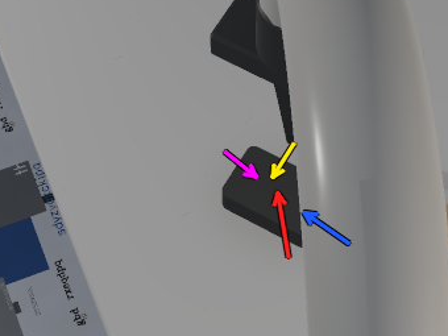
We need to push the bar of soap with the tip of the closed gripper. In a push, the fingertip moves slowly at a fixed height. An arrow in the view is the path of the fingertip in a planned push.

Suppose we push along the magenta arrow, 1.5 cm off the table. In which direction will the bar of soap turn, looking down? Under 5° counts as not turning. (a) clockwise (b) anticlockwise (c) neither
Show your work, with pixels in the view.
The push goes from [225, 152] to [255, 176].
In the view, it goes mostly right.
The center of mass is at [278, 196].
The push's line passes through the center of mass.
Pushing right, through the center of mass, slides it with almost no turn.
Answer: c
